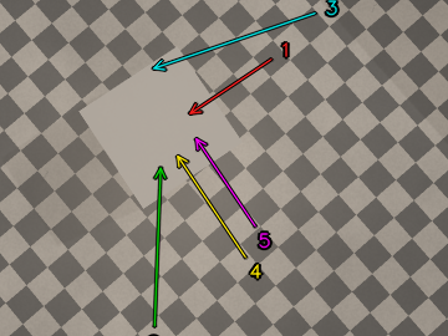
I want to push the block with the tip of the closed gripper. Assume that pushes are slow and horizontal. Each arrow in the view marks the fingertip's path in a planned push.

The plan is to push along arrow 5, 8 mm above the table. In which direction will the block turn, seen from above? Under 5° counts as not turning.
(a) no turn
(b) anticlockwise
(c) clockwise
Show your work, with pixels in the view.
The push goes from (255, 226) to (196, 139).
In the view, it goes mostly up.
The center of mass is at (161, 130).
The push's line passes right of the center of mass.
Pushing up, right of the center of mass, turns it counterclockwise.
Answer: b
